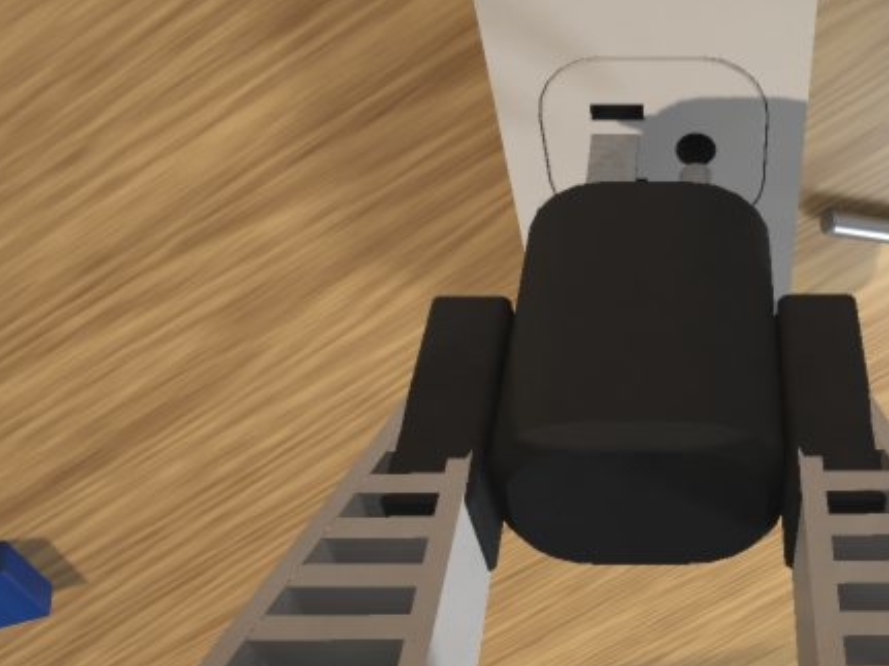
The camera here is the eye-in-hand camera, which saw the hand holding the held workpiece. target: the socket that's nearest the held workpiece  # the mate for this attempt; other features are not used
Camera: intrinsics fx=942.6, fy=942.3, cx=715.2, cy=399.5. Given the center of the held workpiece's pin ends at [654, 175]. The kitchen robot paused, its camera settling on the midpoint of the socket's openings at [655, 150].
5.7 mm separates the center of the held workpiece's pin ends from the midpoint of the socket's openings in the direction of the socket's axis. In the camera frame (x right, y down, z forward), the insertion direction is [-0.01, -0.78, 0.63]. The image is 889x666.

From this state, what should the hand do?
It's lined up and straight, so slide it straight in.
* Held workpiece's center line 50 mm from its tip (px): [641, 463]
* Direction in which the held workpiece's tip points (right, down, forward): [-0.01, -0.78, 0.63]
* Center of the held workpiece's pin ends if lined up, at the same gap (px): [654, 174]
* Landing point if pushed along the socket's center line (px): [656, 150]
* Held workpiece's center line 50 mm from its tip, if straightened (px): [641, 464]
